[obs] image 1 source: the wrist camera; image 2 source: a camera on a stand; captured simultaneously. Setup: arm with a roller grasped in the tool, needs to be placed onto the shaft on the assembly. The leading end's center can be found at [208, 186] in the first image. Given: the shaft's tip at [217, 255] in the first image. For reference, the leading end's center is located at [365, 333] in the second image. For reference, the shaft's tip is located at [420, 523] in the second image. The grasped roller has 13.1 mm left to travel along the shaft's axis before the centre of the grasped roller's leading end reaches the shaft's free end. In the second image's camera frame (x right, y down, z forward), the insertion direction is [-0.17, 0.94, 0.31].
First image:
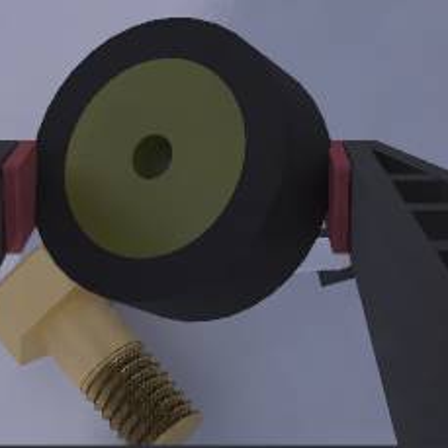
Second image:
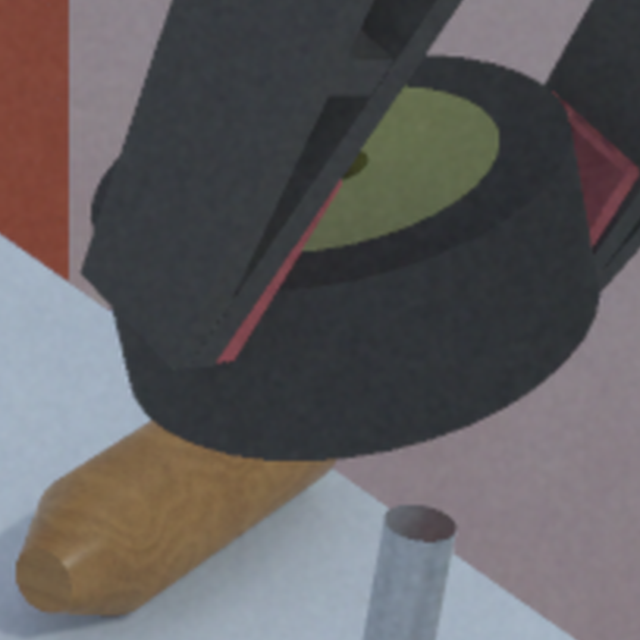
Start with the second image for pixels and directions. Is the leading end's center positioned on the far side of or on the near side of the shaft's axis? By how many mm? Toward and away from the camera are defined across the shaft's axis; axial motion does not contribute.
7.3 mm to the far side
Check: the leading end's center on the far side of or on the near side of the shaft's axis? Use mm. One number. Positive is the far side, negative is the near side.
+7.3
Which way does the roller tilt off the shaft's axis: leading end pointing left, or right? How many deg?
19 degrees right
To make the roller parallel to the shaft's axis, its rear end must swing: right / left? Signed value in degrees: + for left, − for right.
-19
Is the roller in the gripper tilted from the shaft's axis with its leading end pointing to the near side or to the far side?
Far side
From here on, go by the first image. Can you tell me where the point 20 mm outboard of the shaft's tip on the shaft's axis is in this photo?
[185, 255]
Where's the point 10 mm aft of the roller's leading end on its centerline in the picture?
[174, 168]
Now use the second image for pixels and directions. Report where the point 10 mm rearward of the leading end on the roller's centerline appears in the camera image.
[344, 232]
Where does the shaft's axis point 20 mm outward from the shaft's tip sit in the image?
[458, 312]
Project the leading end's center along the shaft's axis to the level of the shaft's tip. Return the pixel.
[342, 467]
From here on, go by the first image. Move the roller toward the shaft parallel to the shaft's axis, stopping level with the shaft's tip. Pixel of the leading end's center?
[228, 190]
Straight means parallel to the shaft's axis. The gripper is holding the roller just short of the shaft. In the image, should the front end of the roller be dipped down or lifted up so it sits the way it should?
up
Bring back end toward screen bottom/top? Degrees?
Toward screen bottom, 12°
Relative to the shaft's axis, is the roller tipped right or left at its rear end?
Left
